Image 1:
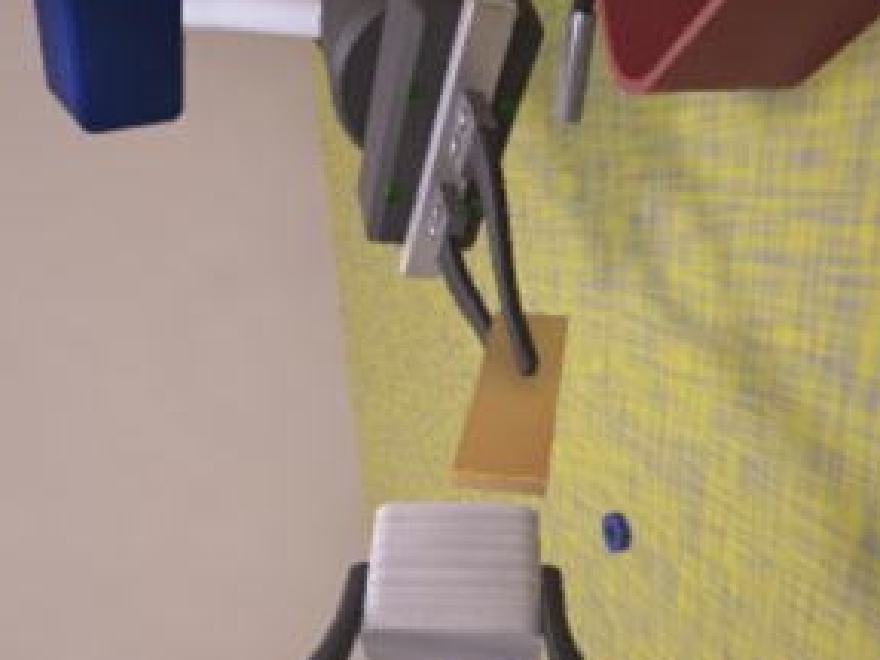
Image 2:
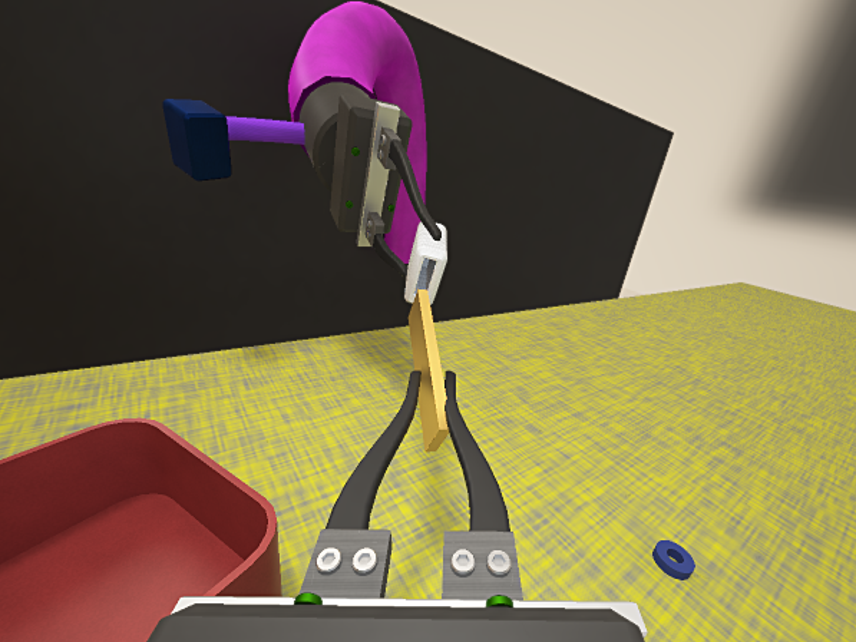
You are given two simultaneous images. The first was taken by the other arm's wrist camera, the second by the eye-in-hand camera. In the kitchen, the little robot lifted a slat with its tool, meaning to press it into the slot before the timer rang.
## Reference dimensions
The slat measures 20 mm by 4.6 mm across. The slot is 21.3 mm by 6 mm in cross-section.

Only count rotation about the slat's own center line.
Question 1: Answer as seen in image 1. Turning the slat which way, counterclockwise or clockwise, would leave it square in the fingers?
clockwise
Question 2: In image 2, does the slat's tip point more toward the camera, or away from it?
away
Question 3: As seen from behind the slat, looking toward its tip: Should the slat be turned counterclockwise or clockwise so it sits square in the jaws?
counterclockwise
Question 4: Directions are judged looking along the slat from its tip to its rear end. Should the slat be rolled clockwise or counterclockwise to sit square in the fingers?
clockwise
